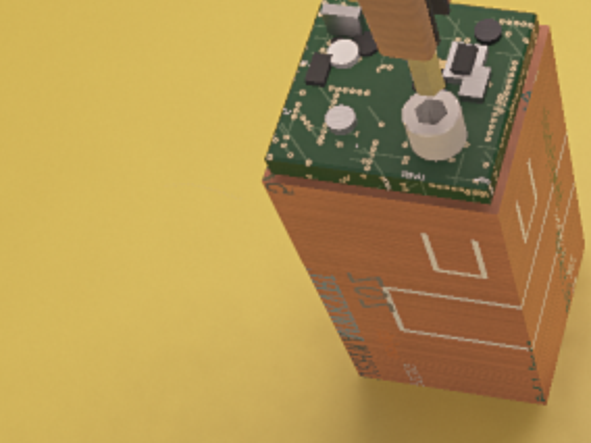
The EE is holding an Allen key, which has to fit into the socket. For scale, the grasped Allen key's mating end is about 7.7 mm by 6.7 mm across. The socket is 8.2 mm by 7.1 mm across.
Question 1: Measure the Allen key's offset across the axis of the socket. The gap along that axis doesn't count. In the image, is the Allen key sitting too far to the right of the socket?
Yes
